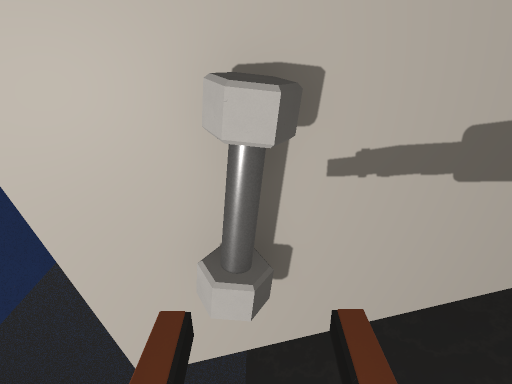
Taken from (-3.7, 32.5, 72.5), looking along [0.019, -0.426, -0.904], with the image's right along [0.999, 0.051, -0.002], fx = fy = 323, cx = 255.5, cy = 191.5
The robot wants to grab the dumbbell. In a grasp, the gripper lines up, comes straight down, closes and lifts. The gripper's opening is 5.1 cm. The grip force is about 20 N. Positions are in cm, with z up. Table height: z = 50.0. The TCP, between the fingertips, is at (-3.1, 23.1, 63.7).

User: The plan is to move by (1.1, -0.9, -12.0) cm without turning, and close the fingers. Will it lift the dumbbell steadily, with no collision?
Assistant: No

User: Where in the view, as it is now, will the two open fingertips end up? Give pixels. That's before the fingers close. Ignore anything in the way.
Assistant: (238, 200) and (309, 199)

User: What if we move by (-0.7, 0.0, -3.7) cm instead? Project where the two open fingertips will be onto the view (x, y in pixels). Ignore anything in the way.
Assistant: (192, 260) and (300, 259)

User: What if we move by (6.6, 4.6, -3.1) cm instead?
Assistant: (368, 185) and (496, 183)
